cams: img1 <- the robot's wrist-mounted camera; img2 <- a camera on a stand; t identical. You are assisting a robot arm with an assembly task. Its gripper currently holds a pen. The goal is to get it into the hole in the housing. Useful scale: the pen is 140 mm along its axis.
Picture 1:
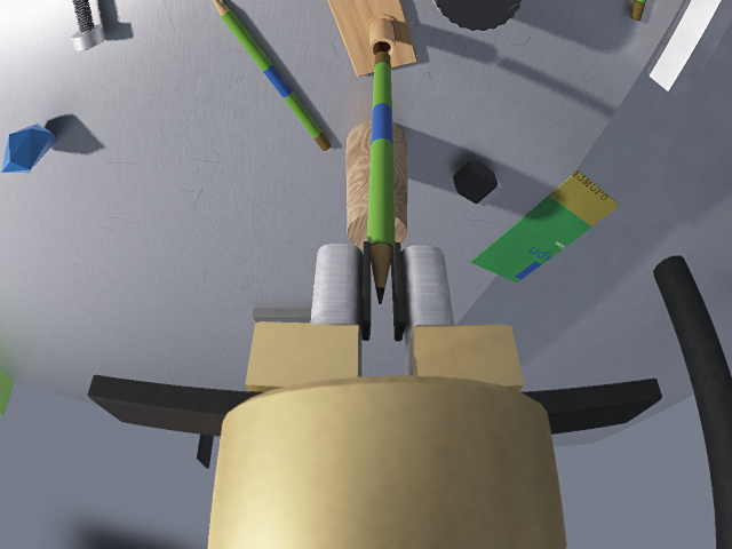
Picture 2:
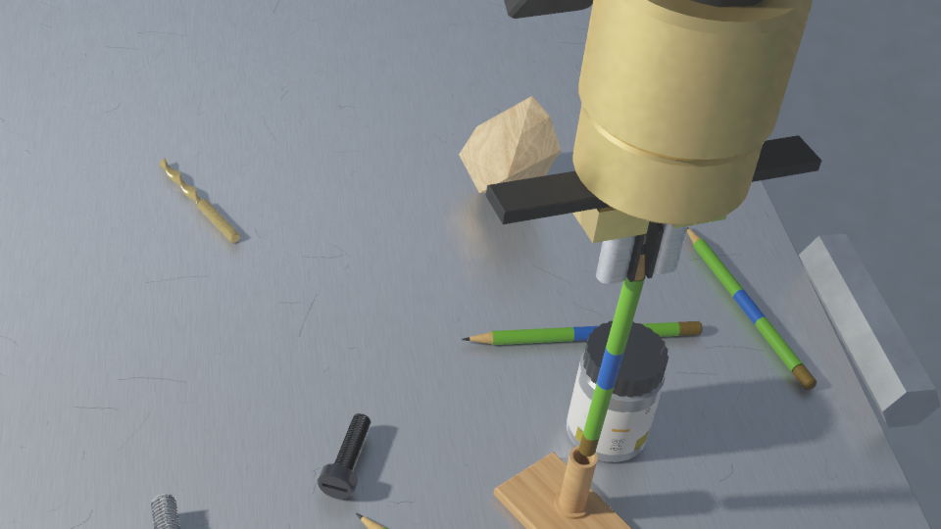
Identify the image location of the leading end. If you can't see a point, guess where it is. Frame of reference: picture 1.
[382, 57]

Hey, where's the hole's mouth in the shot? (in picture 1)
[382, 49]

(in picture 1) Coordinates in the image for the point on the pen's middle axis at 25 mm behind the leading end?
[382, 80]

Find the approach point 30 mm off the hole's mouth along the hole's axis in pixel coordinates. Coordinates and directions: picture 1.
[384, 73]

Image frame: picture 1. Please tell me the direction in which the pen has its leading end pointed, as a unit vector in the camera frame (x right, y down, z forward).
[0.03, -0.83, 0.56]

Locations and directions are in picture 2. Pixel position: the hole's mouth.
[583, 456]

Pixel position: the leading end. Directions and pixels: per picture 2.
[587, 450]

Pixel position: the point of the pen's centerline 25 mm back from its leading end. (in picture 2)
[595, 419]

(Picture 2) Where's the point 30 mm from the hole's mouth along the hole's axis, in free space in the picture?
[593, 416]

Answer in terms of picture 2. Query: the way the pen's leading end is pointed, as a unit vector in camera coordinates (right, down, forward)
[-0.09, 0.68, 0.72]

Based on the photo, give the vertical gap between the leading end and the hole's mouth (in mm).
6.6

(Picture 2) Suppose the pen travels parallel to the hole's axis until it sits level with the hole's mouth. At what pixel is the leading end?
[584, 459]

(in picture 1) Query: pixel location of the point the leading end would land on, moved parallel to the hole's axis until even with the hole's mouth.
[382, 52]

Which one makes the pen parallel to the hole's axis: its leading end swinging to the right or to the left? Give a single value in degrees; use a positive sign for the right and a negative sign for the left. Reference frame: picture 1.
-1

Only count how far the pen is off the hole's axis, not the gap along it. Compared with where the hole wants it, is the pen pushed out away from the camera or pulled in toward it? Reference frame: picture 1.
Pushed out

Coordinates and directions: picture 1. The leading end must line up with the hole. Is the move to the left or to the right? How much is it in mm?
0.3 mm right

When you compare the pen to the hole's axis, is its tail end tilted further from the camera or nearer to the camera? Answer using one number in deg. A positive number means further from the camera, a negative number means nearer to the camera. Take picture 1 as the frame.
3

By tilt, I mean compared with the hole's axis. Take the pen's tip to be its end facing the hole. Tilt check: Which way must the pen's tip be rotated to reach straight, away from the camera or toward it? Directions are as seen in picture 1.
The tip must be rotated 3° away from the camera.

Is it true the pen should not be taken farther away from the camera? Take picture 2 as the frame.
No

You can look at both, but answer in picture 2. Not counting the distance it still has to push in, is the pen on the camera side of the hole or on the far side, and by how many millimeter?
On the camera side, 1.5 mm.

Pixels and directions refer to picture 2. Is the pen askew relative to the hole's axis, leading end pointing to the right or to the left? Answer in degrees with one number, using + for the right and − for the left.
-1
